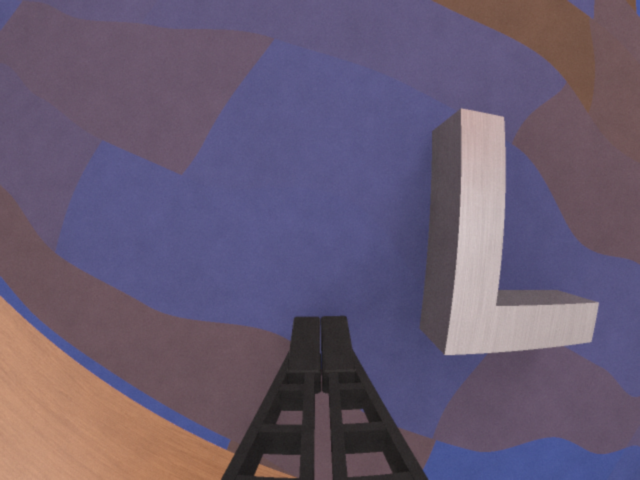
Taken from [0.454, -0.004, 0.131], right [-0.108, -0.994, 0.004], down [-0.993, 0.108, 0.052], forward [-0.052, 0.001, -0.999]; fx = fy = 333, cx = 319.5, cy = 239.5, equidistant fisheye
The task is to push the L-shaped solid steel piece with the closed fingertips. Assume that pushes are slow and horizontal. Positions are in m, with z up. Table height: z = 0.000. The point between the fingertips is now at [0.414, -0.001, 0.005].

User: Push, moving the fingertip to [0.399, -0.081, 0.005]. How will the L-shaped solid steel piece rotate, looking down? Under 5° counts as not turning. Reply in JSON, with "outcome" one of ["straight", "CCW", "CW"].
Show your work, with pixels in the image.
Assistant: The push goes from [320, 326] to [503, 330].
In the image, it goes mostly right.
The center of mass is at [492, 268]. Projected to the push's height, it's at [481, 265].
The push's line passes below the center of mass.
Pushing right, below the center of mass, turns it counterclockwise.
Answer: {"outcome": "CCW"}

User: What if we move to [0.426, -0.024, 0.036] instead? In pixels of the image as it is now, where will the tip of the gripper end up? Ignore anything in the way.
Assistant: [393, 308]

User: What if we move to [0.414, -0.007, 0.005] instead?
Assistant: [337, 324]

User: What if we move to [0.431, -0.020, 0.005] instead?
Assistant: [365, 277]
